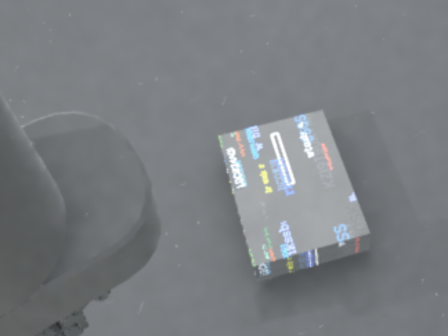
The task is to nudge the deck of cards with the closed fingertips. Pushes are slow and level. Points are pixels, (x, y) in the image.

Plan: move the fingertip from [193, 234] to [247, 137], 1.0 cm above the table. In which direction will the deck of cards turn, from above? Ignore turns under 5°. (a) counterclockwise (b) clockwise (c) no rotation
b
